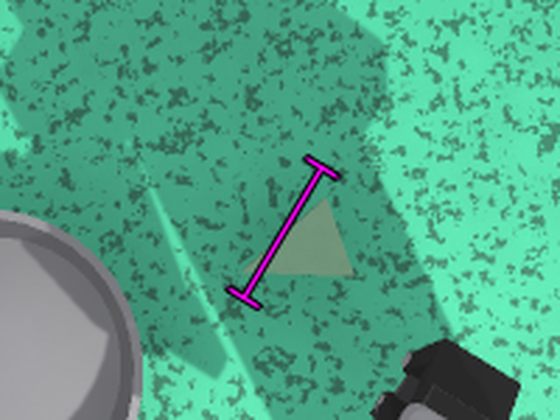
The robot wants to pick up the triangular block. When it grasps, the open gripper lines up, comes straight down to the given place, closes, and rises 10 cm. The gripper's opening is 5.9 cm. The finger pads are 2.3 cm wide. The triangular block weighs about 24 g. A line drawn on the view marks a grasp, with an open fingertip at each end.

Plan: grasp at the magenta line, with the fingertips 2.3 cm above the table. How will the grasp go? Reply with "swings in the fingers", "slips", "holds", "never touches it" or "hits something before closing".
holds
